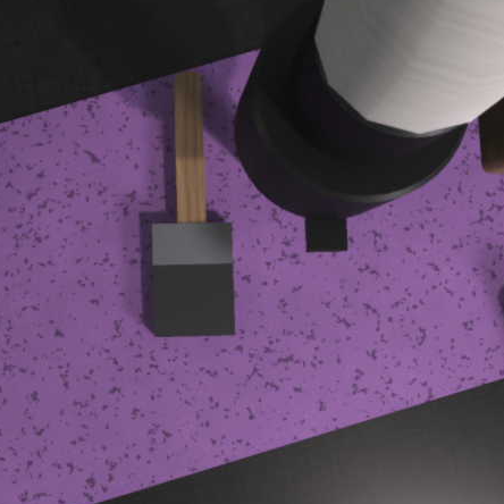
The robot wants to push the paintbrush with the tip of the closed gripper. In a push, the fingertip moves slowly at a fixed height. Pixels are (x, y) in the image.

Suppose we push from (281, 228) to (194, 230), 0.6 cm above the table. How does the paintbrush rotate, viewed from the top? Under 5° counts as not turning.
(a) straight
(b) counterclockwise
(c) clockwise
a
